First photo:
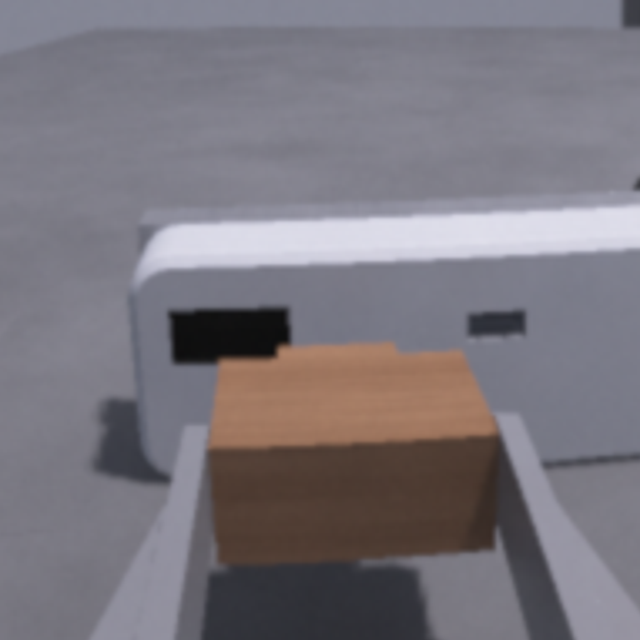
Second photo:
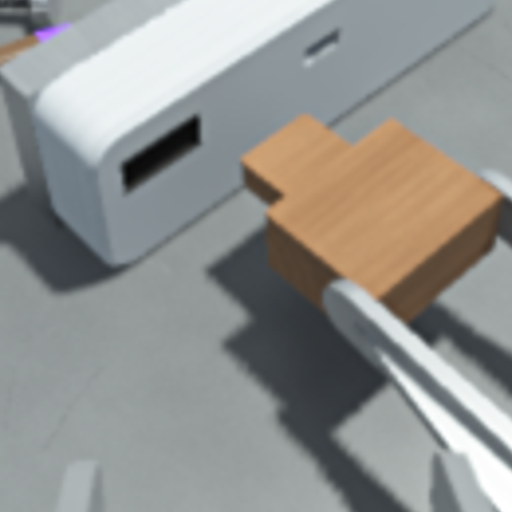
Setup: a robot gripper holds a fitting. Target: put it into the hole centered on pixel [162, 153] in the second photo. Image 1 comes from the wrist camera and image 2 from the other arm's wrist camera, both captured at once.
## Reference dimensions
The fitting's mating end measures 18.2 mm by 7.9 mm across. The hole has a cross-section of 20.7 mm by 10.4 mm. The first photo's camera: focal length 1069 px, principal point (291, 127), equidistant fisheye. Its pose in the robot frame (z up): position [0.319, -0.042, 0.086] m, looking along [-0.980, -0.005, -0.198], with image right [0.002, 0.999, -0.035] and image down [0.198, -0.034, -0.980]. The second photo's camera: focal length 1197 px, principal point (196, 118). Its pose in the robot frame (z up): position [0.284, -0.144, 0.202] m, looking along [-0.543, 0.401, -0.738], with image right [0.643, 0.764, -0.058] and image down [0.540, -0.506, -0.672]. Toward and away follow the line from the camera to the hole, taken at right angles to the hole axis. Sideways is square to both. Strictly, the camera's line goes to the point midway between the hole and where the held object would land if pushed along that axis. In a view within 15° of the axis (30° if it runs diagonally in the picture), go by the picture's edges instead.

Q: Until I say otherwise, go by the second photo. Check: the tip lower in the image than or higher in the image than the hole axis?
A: higher
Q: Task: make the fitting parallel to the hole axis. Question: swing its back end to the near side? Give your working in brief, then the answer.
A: If it were straight, the fitting would be seen about 61° from end-on
It's seen about 59° from end-on
Its back end leans 61 - 59 = 2° to the near side, so its tip points to the far side
Final answer: no
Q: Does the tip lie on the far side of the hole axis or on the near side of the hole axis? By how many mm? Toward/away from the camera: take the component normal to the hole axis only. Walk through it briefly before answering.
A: The second photo: tip at (272, 148), hole at (162, 153)
The first photo: tip at (336, 366), hole at (230, 336)
Let g be the gap along the axis, d the offset away from the second photo's camera, and s the offset downward in the second photo
s ≈ -15.6 mm
In the second photo it looks 16.2 mm out along the axis: 0.84 g + 0.54 d + 0.02 s = 16.2
In the first photo it looks 17.2 mm across the axis (right is positive): 0.62 d - 0.79 s = 17.2
Solving: g = 14.6 mm, d = 7.9 mm
Final answer: far side, 7.9 mm
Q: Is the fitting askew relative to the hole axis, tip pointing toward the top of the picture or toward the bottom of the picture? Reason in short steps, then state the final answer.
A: Tip at (272, 148)
30 mm back along its center line: (381, 230)
If it were straight, that would be at (379, 235)
The difference has a component of 4.9 px toward the top of the picture
At about 5.25 px/mm, that's 4.9 / 5.25 = 0.9 mm
Its back end leans asin(0.9 / 30) = 2° that way, so its tip points toward the bottom of the picture
Final answer: down
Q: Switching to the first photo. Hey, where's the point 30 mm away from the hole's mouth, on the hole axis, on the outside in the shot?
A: (219, 415)
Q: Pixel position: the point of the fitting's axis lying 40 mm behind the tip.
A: (354, 487)
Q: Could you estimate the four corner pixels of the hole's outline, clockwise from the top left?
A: (167, 309), (289, 306), (292, 362), (172, 365)
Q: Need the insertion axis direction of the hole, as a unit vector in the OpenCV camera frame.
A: [0.00, -0.20, 0.98]
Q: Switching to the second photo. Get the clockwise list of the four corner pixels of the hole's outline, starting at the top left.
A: (119, 163), (199, 111), (202, 144), (125, 196)
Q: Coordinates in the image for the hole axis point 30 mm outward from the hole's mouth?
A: (260, 240)
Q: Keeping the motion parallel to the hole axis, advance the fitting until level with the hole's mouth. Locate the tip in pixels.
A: (226, 110)
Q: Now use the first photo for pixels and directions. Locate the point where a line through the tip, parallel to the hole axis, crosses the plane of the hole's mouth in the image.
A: (332, 332)
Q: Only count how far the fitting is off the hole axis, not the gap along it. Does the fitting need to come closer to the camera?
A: No.
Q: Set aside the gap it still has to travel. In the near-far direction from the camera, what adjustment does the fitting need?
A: Move it farther from the camera.
